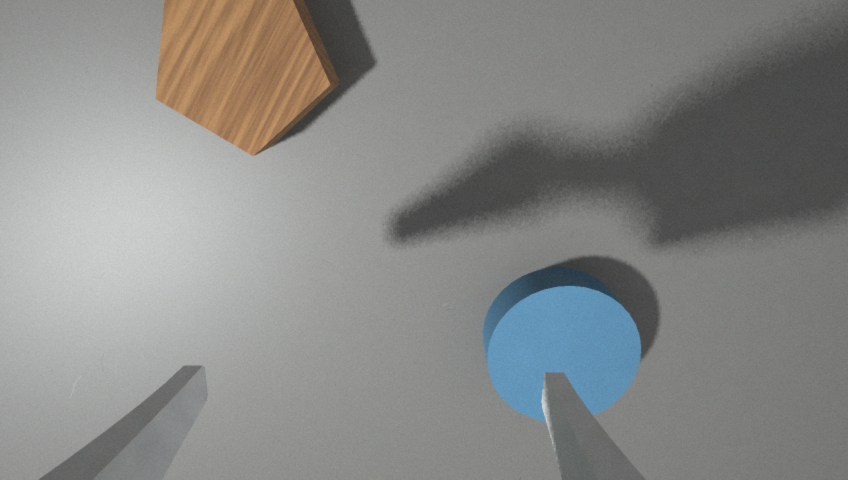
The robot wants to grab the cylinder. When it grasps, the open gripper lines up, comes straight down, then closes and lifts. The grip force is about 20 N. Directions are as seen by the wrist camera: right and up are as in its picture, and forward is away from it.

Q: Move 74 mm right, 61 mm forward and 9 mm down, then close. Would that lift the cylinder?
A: No

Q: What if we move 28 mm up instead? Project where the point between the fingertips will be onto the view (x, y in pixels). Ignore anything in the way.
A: (372, 289)

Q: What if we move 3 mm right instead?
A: (383, 384)

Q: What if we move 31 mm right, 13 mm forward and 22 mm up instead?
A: (475, 303)

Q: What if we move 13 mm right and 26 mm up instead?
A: (420, 294)

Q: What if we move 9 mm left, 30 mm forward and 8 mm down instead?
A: (356, 383)

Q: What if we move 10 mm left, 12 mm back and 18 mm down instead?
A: (333, 463)

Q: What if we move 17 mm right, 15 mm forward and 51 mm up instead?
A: (431, 211)

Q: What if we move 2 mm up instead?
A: (374, 376)
